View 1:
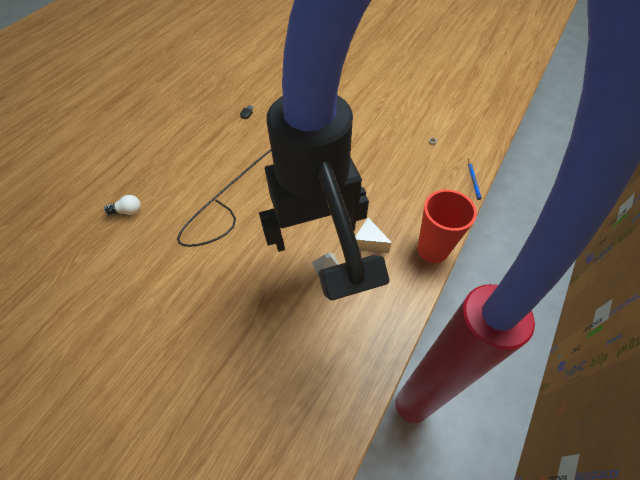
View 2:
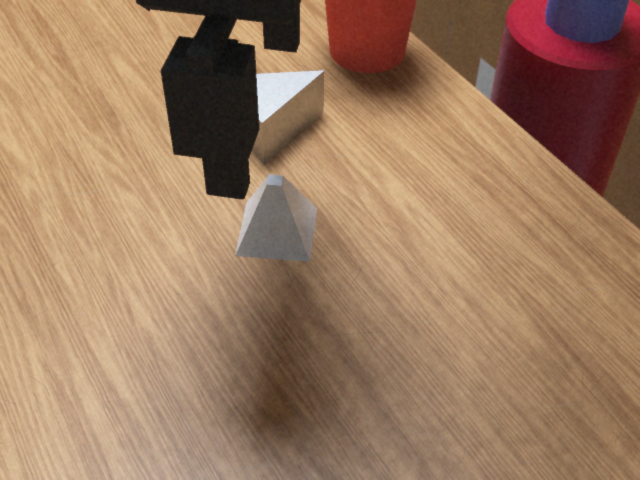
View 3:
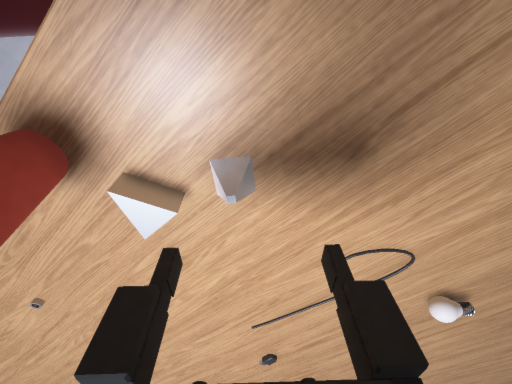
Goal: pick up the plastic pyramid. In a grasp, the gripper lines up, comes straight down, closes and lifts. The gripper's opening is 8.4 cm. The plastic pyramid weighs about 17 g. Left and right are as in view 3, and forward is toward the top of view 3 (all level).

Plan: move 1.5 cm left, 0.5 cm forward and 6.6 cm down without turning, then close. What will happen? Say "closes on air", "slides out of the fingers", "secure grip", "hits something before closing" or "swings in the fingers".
secure grip

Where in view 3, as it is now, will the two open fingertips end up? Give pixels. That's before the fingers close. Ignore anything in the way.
[179, 186] and [284, 185]
